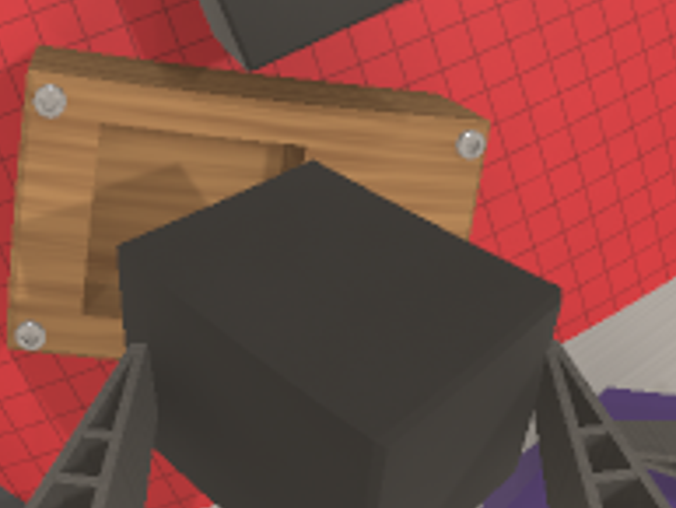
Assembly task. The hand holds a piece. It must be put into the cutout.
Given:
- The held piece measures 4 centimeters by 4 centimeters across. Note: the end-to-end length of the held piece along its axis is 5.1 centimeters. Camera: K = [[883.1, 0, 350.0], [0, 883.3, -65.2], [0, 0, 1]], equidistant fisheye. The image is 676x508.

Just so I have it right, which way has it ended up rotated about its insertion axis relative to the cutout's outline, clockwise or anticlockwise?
Anticlockwise
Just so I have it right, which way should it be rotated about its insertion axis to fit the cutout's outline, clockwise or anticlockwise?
Clockwise
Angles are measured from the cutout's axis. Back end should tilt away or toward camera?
toward
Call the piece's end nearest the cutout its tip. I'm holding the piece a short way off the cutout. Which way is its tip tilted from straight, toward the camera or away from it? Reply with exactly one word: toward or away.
toward
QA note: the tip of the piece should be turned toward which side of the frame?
Right
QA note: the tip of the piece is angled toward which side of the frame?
Left
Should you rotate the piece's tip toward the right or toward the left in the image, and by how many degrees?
Toward the right, 26.4°
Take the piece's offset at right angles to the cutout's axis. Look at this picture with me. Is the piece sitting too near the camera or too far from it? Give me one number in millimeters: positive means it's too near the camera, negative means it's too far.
+5.9 mm
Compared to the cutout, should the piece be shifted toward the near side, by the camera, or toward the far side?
Toward the far side, 5.9 mm.
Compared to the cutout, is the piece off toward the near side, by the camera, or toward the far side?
Toward the near side, 5.9 mm.
